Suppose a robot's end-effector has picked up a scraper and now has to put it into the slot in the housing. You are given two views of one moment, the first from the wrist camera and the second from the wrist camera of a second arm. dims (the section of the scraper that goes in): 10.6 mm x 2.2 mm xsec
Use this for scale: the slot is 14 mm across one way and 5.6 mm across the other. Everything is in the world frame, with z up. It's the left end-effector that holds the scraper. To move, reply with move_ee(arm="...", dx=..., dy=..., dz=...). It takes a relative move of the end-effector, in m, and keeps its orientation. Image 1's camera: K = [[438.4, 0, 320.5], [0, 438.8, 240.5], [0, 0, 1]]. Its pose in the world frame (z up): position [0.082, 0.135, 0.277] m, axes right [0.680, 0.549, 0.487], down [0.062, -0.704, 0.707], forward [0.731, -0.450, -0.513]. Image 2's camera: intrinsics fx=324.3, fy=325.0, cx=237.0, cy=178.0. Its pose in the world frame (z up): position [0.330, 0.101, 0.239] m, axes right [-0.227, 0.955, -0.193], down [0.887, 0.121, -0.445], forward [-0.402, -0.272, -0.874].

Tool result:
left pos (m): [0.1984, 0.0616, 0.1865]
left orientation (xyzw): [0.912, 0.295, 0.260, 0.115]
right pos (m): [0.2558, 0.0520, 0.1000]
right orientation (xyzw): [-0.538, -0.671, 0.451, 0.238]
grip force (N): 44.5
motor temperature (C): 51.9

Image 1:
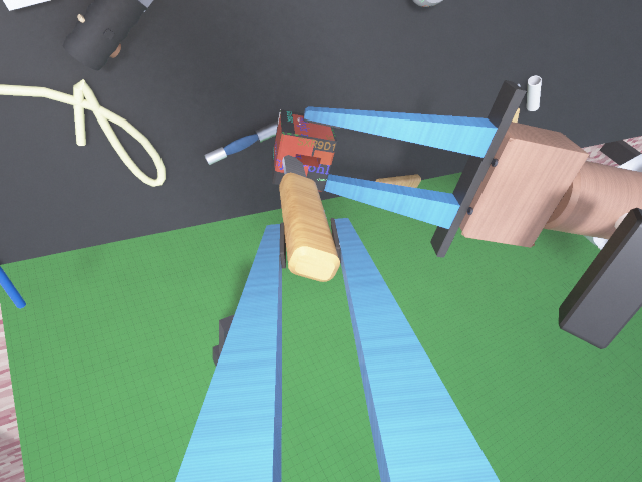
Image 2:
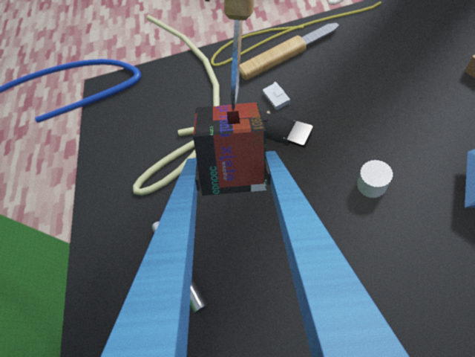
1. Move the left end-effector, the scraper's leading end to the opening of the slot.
move_ee(arm="left", dx=0.0077, dy=0.0025, dz=0.0039)
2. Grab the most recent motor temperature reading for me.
51.9 C
